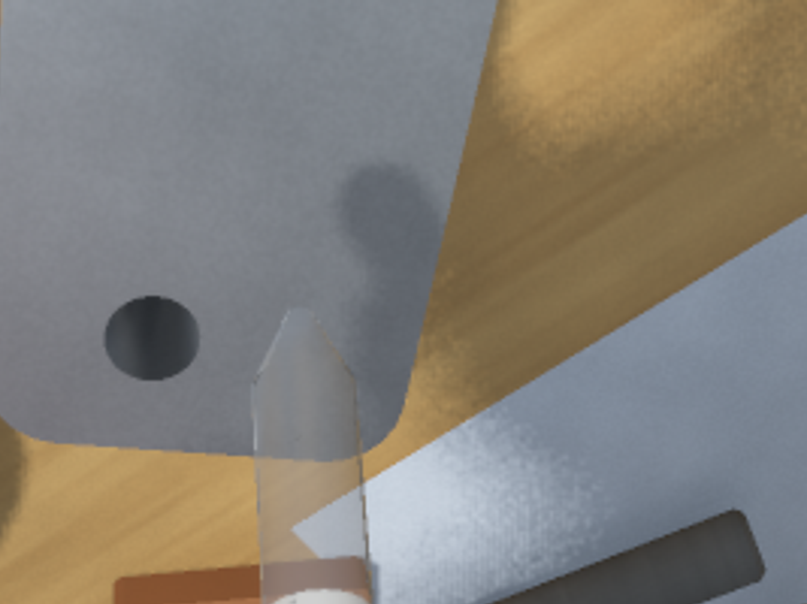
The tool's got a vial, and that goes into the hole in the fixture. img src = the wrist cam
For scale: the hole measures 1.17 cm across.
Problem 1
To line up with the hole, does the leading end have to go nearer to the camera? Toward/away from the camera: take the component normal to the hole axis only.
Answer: no
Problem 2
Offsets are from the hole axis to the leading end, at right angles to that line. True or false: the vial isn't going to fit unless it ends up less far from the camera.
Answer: False
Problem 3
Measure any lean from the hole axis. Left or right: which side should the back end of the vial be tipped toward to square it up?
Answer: Right
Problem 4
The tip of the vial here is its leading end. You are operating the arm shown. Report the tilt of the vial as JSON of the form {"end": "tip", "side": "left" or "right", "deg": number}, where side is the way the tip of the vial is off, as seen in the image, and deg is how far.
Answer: {"end": "tip", "side": "right", "deg": 6}
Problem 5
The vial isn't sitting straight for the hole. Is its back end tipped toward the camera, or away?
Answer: Away
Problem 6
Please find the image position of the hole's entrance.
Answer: (152, 339)
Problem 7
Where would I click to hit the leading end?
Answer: (299, 315)
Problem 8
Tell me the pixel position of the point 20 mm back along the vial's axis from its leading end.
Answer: (309, 482)
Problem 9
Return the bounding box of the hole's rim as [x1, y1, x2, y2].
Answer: [104, 296, 200, 380]
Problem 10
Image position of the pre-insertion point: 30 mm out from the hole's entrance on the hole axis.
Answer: (167, 481)
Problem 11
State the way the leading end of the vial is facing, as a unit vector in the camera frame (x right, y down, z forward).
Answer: [-0.05, -0.89, 0.45]
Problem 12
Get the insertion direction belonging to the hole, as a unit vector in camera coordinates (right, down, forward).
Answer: [-0.12, -0.68, 0.72]
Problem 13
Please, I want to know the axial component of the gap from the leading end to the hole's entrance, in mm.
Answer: 34
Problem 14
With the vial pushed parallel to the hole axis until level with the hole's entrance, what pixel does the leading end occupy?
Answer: (264, 161)
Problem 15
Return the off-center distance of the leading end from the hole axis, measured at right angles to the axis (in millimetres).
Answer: 26
